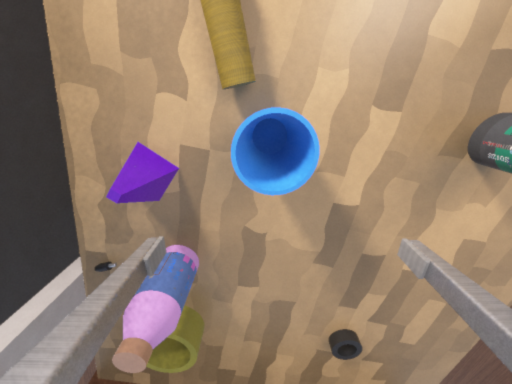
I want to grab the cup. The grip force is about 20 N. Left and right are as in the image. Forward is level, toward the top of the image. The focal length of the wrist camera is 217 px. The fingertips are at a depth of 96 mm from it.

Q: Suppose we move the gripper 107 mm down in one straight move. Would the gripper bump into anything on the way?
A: No.
